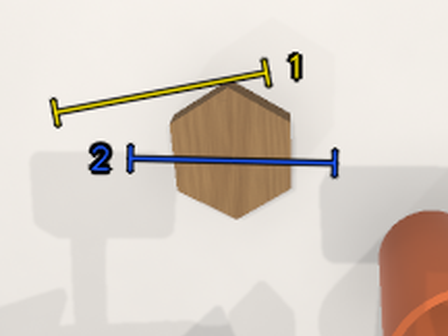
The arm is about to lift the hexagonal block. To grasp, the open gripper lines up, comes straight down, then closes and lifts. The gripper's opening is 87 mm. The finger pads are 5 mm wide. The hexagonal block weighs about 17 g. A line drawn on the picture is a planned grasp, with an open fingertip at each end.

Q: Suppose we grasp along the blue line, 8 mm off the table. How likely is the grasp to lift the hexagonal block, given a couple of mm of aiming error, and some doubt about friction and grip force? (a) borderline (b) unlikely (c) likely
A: c
